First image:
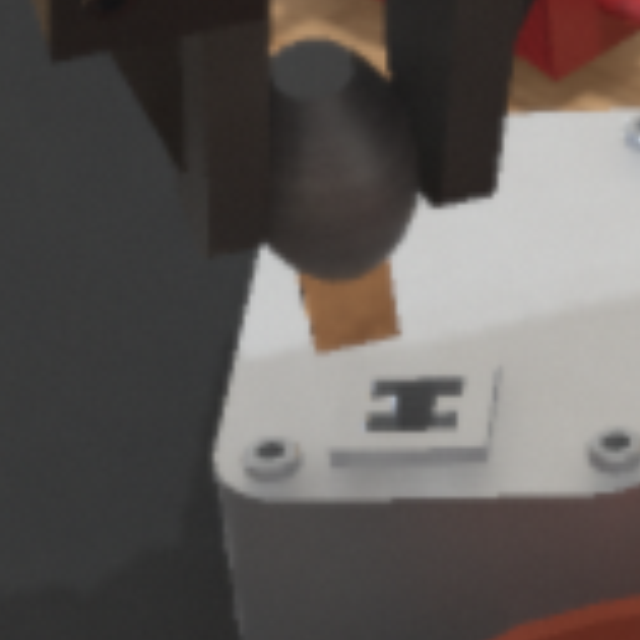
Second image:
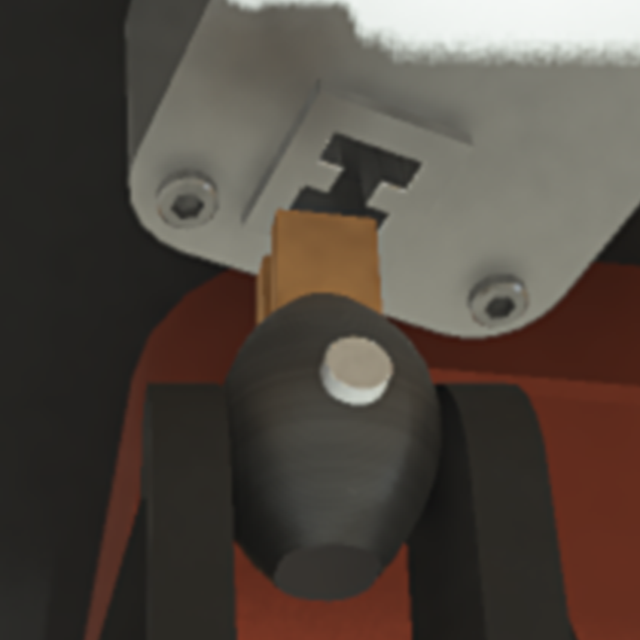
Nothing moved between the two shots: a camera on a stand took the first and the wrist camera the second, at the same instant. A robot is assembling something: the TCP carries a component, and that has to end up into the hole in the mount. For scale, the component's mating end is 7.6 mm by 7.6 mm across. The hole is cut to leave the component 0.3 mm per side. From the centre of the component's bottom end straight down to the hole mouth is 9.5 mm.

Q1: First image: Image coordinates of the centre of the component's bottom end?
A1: (350, 318)
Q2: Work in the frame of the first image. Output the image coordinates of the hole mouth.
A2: (414, 403)
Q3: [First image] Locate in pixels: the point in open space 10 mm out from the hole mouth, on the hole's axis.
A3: (403, 309)
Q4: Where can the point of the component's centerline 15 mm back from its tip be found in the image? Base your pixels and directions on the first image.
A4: (330, 191)
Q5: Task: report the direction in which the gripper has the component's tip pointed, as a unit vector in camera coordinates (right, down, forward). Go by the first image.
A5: [0.08, 0.69, 0.72]
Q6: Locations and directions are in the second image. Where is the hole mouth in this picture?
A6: (355, 188)
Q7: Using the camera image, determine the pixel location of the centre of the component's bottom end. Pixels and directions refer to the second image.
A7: (314, 246)
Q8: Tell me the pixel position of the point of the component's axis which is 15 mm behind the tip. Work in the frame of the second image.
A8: (320, 403)
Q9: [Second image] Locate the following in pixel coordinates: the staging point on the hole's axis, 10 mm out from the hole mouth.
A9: (370, 265)
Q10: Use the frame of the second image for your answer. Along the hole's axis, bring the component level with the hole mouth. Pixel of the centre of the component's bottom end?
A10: (302, 174)
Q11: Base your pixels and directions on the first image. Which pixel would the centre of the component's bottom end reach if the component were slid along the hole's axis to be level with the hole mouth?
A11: (361, 407)
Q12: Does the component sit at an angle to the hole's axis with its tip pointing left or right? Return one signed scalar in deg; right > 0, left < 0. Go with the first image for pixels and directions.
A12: 1
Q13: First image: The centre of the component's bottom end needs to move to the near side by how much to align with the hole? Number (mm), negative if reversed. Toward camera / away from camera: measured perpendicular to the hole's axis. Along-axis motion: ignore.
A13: 0.5
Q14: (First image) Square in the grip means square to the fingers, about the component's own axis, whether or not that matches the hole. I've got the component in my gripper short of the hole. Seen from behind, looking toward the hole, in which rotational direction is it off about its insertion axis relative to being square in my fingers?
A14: Clockwise
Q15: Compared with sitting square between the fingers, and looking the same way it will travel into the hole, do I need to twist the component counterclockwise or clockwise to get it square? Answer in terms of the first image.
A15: counterclockwise
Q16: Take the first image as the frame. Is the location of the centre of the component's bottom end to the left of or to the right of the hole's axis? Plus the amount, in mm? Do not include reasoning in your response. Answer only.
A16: 4.7 mm left
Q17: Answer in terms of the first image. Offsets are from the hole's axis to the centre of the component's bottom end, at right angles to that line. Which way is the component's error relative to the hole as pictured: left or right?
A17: Left
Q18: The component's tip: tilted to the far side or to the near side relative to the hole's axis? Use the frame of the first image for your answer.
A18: far side
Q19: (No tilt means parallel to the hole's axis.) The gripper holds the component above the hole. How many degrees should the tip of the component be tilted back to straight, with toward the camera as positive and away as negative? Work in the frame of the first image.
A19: +10°
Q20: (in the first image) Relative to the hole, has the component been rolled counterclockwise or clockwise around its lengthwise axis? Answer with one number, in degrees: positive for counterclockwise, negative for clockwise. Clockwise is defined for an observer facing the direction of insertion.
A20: 16
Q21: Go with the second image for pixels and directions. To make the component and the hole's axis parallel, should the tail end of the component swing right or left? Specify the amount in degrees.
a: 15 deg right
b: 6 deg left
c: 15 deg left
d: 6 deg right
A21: d
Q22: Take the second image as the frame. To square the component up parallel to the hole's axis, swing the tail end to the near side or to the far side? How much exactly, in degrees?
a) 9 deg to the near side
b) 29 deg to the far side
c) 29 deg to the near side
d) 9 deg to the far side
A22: a
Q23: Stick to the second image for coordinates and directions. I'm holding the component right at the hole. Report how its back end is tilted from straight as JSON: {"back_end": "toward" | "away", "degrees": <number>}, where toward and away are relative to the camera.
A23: {"back_end": "away", "degrees": 9}
